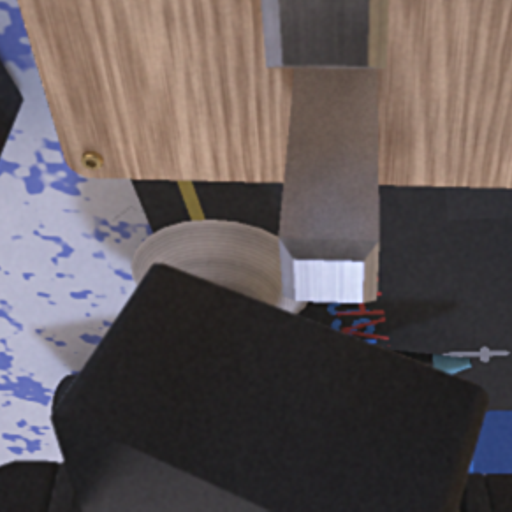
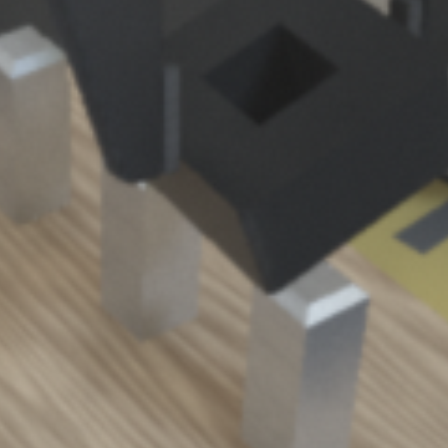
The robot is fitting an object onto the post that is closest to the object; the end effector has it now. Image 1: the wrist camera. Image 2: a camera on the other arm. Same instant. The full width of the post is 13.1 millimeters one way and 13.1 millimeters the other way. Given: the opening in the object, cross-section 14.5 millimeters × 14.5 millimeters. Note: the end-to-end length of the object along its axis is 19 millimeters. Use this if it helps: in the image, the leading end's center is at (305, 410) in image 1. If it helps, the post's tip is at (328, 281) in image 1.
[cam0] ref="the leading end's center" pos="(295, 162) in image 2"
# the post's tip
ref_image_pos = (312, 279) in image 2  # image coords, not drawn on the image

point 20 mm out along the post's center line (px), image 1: (323, 422)
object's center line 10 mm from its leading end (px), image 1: (269, 490)
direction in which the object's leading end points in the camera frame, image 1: [0.41, -0.62, 0.67]
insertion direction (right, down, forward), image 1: [0.08, -0.67, 0.73]
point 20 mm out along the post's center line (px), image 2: (323, 177)
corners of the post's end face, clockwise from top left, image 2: (271, 274), (315, 254), (353, 284), (309, 305)
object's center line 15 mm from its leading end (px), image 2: (275, 93)
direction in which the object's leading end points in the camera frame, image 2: [0.28, 0.61, 0.74]
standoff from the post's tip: 2.10 cm
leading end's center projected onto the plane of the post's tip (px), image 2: (285, 269)
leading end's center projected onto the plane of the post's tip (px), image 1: (313, 261)

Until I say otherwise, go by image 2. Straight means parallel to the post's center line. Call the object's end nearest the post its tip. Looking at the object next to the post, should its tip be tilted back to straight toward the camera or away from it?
Its tip should be tilted back toward the camera.

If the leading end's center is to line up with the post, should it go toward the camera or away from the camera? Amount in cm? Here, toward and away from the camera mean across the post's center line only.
toward, 0.18 cm

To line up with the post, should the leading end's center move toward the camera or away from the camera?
toward

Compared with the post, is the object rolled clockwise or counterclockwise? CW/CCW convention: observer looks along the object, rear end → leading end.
clockwise

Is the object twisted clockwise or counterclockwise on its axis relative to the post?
clockwise

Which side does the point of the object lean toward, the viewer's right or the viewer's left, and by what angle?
The viewer's right, 15°

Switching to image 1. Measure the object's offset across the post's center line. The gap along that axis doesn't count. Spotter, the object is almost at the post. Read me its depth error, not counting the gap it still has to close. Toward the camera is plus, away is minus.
+4.3 mm
